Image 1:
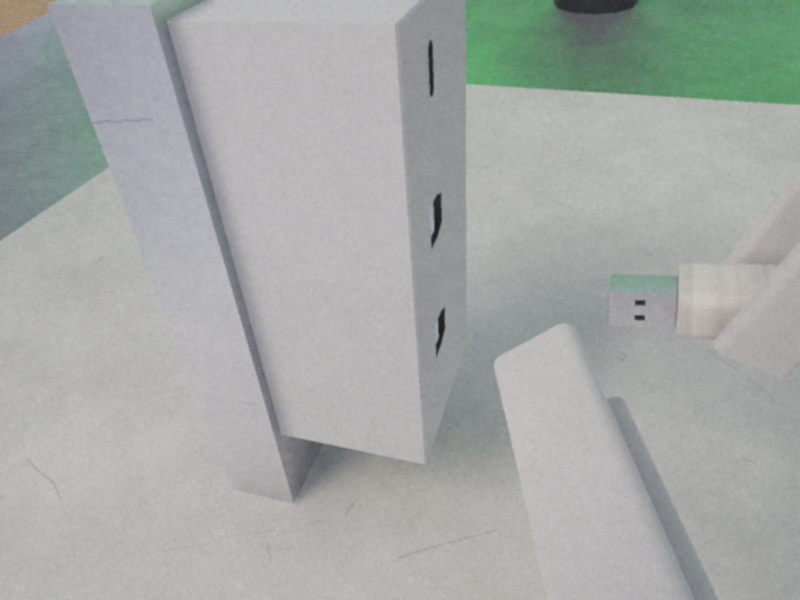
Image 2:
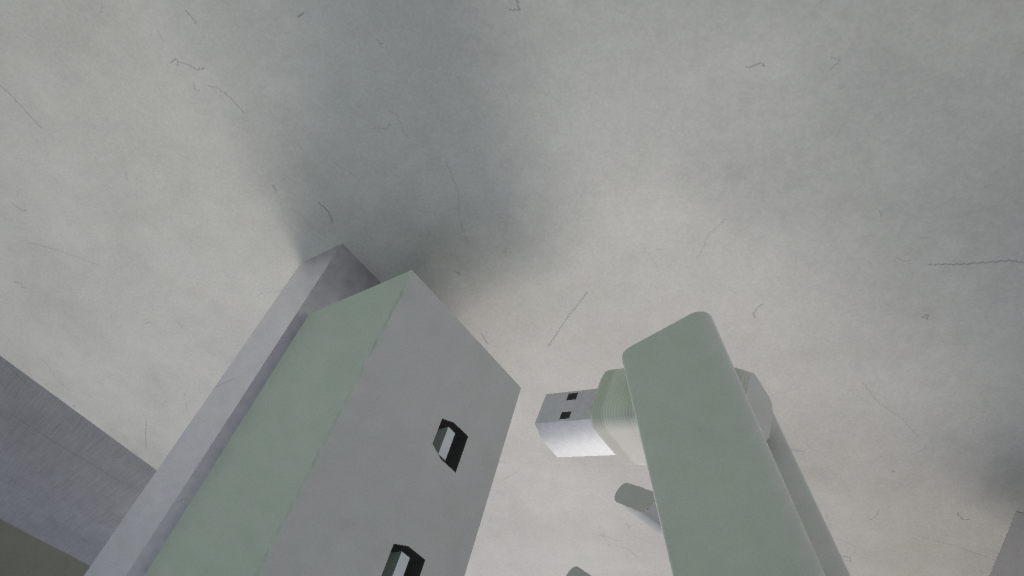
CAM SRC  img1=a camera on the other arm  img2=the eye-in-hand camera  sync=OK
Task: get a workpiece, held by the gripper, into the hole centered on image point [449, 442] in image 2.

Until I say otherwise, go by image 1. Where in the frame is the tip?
[609, 297]

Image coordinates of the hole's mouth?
[440, 329]

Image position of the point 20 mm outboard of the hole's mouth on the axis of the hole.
[539, 344]

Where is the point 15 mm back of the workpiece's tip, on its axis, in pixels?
[695, 300]

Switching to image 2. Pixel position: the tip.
[551, 422]

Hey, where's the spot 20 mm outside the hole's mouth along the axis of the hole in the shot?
[531, 423]

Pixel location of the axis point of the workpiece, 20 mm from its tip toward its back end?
[664, 413]

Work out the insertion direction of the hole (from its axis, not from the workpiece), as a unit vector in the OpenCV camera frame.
[-0.79, 0.29, 0.54]

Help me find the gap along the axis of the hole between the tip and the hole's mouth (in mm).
31.6

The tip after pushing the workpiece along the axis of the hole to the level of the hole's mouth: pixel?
[411, 454]

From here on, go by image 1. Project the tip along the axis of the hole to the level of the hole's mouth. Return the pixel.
[448, 276]

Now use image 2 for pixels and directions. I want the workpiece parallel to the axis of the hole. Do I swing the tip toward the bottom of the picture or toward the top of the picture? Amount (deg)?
7 degrees down

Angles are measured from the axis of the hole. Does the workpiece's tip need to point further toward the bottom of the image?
Yes

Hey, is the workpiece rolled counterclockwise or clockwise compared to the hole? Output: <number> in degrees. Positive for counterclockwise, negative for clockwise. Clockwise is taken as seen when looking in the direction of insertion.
0

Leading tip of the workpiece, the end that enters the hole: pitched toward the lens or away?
Away

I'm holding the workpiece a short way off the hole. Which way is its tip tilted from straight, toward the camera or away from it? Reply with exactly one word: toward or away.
away

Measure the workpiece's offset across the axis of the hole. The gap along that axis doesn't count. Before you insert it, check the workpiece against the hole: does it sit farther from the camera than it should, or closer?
Closer

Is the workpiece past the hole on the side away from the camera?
No
